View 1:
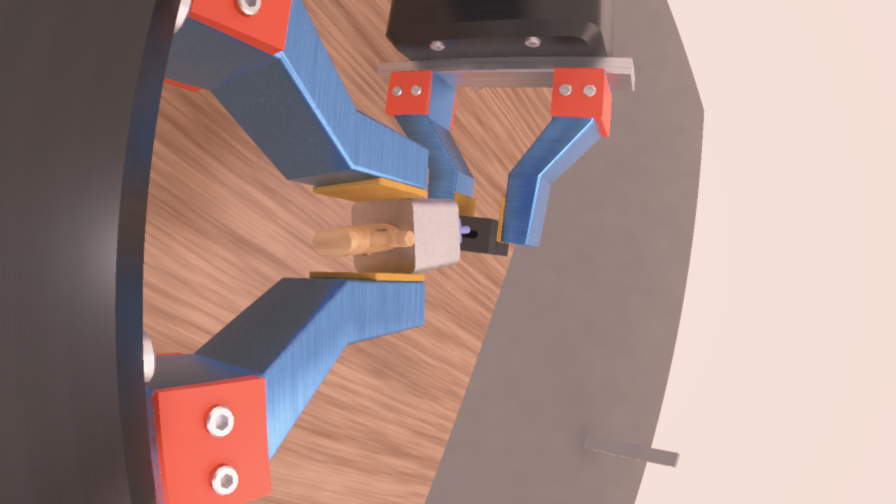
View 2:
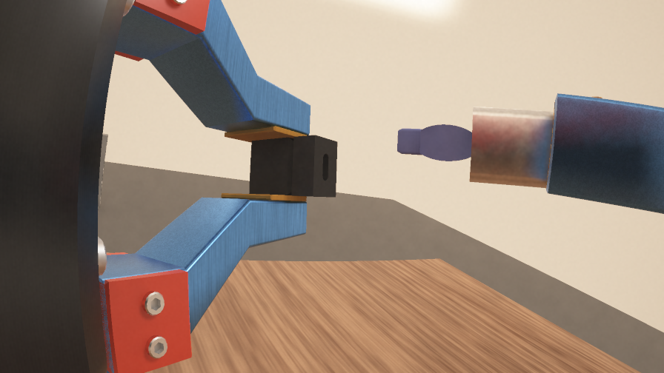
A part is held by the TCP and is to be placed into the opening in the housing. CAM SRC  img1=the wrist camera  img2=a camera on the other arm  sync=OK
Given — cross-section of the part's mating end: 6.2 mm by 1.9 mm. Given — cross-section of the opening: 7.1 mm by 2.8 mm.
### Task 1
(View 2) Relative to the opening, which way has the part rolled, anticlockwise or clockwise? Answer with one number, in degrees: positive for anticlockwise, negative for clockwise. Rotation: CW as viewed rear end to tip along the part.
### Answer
7
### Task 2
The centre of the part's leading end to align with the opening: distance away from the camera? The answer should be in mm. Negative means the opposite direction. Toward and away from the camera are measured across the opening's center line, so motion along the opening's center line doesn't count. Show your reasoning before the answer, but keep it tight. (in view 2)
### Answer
View 2: tip at (398, 140), opening at (325, 167)
View 1: tip at (461, 229), opening at (467, 233)
Let g be the gap along the axis, d the offset away from view 2's camera, and s the offset downward in view 2
s ≈ -6.0 mm
In view 2 it looks 17.6 mm out along the axis: 0.85 g + 0.53 d + 0.02 s = 17.6
In view 1 it looks -0.7 mm across the axis (down is positive): 0.96 d + 0.26 s = -0.7
Solving: g = 20.3 mm, d = 0.9 mm
So: -0.9
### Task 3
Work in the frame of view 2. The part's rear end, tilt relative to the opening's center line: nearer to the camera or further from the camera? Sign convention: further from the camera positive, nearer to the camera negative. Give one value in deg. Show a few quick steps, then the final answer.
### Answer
If it were straight, the part would be seen about 70° from end-on
It's seen about 77° from end-on
Its rear end leans 77 - 70 = 7° further from the camera, so its tip points nearer to the camera
So: 7
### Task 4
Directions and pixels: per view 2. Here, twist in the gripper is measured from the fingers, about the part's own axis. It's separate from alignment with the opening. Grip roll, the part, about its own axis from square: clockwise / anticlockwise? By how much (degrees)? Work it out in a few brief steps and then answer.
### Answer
Across its tip, its midline runs from (397, 151) to (398, 130)
Square in the fingers, that would run from (397, 151) to (398, 130)
So it's rolled about 0°
So: 0 degrees
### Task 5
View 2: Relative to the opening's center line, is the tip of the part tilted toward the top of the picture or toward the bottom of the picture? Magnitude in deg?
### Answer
5 degrees up
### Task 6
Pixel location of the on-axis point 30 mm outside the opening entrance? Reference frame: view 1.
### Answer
(427, 223)
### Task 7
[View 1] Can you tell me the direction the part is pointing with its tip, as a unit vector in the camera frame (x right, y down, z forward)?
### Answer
[0.47, -0.08, 0.88]
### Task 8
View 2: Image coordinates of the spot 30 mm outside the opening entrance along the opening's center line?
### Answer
(437, 165)
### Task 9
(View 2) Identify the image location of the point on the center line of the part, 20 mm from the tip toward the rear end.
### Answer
(481, 145)
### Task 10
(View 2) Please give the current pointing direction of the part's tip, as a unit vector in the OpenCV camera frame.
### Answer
[-0.92, -0.08, 0.39]
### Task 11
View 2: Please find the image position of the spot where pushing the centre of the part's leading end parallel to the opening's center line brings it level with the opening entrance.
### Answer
(326, 144)
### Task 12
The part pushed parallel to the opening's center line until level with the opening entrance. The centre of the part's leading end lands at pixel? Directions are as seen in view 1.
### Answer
(485, 235)
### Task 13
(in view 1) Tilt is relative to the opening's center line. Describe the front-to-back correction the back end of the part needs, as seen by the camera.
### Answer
Leaning toward the camera
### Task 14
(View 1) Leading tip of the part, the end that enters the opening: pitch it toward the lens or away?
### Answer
Away
